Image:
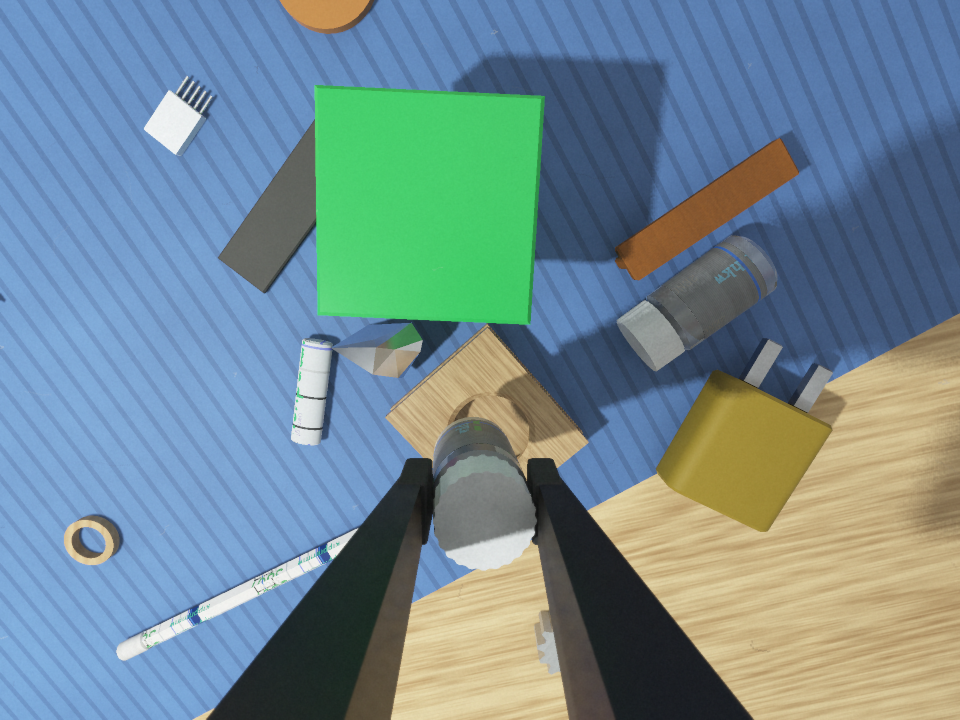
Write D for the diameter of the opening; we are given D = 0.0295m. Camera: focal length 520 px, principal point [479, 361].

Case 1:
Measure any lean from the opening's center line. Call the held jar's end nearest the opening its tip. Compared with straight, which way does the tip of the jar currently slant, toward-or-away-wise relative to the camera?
Away from the camera

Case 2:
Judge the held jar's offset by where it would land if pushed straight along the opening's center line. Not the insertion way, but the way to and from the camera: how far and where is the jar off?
3 mm too close to the camera

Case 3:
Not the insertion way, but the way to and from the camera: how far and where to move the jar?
3 mm farther from the camera

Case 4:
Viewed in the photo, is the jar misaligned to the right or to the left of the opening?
Left

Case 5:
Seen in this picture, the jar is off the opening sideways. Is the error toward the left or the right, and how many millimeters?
Toward the left, 7 mm

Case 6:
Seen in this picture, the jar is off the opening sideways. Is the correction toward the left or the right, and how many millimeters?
Toward the right, 7 mm

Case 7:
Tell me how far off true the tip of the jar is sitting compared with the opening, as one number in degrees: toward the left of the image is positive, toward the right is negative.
4°

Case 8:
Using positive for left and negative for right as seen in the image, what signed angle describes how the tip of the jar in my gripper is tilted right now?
4°

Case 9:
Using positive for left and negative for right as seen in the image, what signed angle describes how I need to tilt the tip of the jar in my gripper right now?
-4°
